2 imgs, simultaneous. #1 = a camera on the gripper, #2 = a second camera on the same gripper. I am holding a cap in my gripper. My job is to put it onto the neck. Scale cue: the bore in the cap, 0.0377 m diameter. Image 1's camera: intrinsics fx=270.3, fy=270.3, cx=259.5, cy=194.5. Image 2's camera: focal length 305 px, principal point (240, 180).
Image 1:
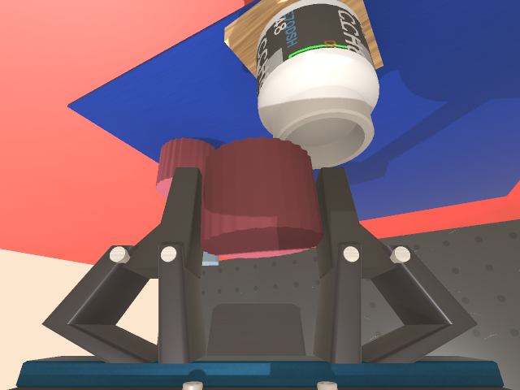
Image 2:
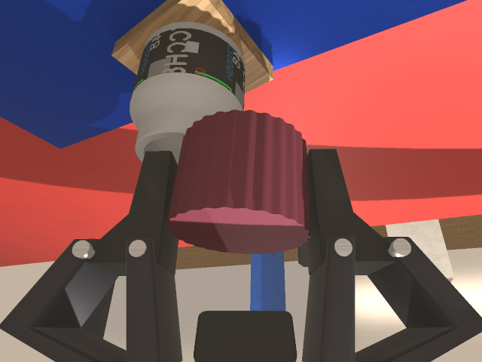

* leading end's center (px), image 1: (257, 169)
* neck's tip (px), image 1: (322, 145)
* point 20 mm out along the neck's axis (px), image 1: (330, 193)
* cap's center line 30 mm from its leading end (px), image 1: (262, 242)
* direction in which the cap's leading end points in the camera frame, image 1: [-0.07, -0.91, 0.41]
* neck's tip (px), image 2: (182, 158)
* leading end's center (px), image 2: (244, 151)
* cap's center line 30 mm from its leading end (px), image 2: (238, 231)
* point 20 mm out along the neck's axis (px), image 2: (176, 205)
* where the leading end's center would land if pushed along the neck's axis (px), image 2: (244, 143)
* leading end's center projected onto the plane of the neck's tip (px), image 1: (256, 162)
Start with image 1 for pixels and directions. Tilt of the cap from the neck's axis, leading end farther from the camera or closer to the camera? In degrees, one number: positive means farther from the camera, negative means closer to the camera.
-1
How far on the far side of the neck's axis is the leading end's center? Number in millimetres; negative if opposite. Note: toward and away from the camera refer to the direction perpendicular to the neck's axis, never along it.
7.5
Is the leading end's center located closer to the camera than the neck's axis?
no
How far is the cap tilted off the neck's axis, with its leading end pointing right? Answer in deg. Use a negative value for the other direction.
-2
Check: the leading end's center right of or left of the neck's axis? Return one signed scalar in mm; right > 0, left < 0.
-26.2
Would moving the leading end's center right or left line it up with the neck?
right
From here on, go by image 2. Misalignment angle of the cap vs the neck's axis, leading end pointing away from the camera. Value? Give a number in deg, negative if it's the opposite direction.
1
